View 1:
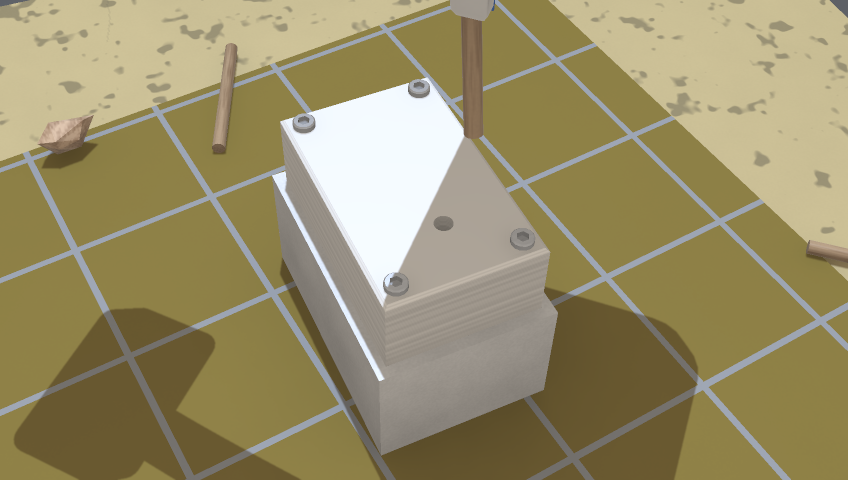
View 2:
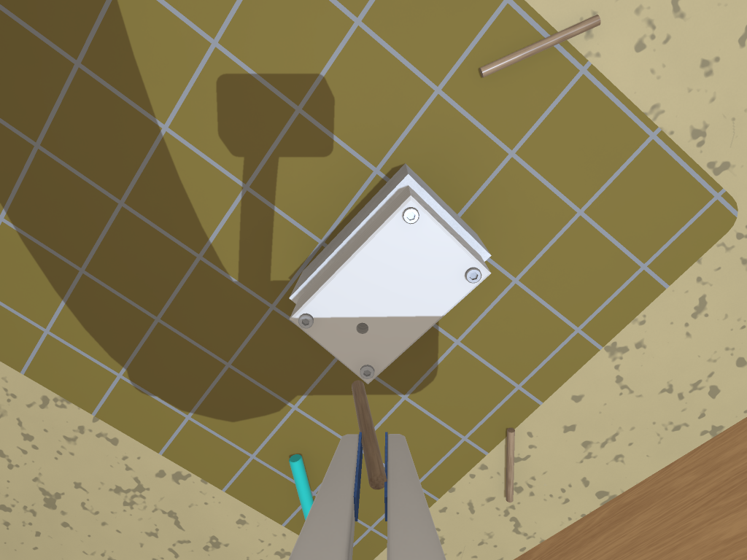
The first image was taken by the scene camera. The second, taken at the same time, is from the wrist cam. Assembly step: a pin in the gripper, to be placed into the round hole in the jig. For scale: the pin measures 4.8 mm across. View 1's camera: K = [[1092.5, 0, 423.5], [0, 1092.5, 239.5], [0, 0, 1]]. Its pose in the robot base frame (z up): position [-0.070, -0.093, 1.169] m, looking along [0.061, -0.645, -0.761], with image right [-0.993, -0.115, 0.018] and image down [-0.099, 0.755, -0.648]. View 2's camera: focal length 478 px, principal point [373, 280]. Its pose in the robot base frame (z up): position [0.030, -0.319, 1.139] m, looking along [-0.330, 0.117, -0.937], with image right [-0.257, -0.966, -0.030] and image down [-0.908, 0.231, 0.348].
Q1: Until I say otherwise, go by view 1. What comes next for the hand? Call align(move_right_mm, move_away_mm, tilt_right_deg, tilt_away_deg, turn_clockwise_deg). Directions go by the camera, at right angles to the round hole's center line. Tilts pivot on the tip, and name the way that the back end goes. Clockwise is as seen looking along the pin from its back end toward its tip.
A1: align(-6.2, 1.9, 4, -11, 0)
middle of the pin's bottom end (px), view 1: [473, 133]
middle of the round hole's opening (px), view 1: [443, 223]
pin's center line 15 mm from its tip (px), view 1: [472, 79]
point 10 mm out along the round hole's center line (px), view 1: [444, 198]
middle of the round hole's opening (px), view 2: [362, 328]
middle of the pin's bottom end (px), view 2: [357, 386]
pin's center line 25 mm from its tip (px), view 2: [365, 420]
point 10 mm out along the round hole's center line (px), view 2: [361, 338]
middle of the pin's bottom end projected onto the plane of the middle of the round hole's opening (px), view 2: [362, 341]
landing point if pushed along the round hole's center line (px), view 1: [466, 230]
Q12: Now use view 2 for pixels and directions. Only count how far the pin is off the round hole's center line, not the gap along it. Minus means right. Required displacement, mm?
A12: 0.8 mm
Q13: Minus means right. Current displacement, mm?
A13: -0.8 mm
